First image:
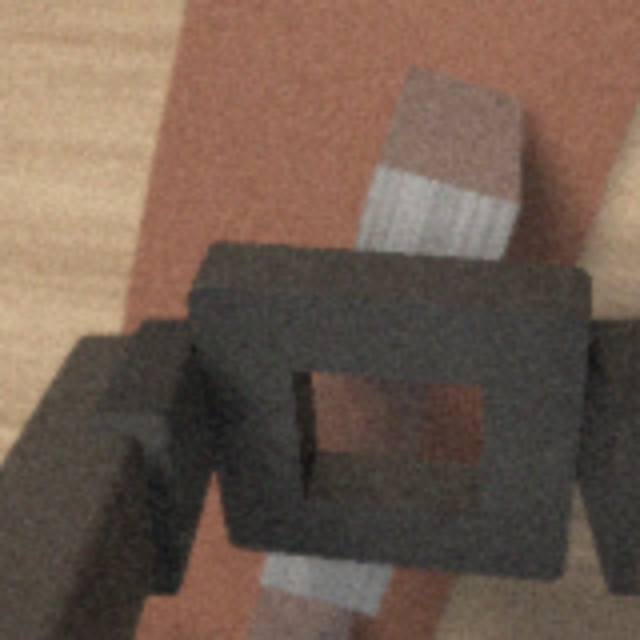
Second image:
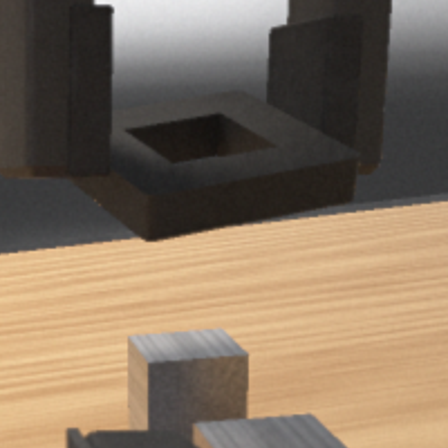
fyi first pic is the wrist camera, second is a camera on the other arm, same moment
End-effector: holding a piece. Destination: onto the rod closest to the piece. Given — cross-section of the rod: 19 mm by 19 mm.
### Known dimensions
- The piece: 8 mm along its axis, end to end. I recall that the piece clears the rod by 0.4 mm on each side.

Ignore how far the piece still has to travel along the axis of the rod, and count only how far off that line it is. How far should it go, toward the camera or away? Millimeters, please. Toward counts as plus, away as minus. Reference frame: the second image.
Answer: -3.7 mm
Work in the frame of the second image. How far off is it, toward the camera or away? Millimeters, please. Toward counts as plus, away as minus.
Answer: +3.7 mm
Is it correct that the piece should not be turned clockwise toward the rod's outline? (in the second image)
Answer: No
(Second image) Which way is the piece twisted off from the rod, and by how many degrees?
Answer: Counterclockwise, 15°
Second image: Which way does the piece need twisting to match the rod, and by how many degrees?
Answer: Clockwise, 15°
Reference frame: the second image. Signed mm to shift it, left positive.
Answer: 1.4 mm
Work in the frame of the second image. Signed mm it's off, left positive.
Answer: -1.4 mm
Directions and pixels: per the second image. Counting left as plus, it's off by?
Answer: -1.4 mm
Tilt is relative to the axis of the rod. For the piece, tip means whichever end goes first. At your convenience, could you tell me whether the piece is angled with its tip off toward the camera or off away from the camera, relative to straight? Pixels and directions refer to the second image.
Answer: Away
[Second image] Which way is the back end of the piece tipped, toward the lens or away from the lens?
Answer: Toward the lens
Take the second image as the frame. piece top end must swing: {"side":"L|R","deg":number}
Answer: {"side":"L","deg":3}
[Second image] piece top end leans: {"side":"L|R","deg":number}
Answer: {"side":"R","deg":3}
